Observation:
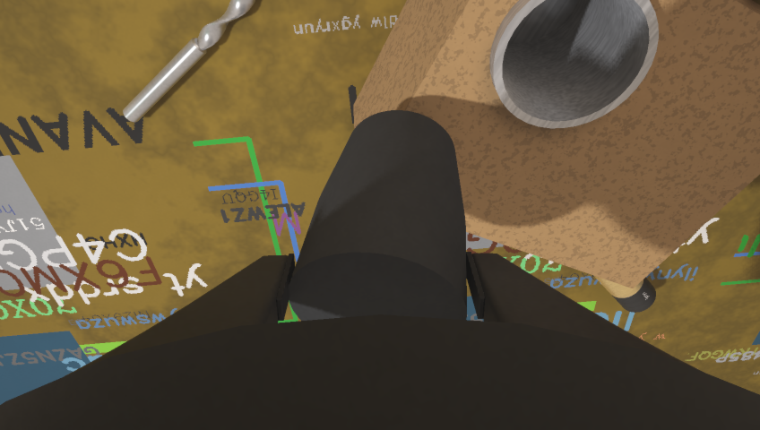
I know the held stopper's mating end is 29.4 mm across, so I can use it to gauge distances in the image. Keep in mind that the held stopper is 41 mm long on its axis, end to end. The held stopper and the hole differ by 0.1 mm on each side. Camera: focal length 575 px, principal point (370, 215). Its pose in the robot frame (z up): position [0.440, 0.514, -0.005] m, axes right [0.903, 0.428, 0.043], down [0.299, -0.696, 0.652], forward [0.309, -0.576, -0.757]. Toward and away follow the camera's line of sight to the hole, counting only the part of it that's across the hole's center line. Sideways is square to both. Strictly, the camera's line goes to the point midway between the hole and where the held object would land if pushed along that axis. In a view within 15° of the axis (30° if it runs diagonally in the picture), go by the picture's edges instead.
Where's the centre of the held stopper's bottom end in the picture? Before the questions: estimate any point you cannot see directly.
(401, 153)

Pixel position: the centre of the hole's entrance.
(574, 58)

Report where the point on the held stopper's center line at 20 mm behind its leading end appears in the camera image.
(390, 220)

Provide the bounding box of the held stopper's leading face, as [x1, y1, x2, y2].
[348, 110, 455, 191]

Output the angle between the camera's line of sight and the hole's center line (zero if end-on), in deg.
33

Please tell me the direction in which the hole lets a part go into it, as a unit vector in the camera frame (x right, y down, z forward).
[-0.04, -0.65, 0.76]

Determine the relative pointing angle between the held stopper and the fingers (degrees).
24

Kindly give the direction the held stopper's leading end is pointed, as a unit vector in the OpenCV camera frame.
[0.14, -0.74, 0.66]

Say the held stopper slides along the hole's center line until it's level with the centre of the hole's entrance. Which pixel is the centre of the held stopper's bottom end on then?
(399, 143)

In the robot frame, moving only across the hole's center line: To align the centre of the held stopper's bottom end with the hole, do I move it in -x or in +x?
+x

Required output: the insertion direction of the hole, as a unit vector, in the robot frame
[0.00, 0.00, -1.00]

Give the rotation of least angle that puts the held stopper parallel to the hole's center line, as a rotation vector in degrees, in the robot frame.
[-11, 7, 0]

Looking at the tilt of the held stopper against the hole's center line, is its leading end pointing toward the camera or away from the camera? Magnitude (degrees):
2° toward

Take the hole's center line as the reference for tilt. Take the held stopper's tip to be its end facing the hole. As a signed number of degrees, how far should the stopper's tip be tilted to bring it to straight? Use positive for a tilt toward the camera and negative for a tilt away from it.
-2°

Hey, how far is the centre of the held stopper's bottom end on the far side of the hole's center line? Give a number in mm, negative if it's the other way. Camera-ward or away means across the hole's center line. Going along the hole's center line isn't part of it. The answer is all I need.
3

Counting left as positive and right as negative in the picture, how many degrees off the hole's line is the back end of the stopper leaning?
13°

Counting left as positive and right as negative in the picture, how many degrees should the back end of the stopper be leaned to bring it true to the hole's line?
-13°

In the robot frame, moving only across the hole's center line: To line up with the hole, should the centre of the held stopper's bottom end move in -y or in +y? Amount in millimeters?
33 mm +y
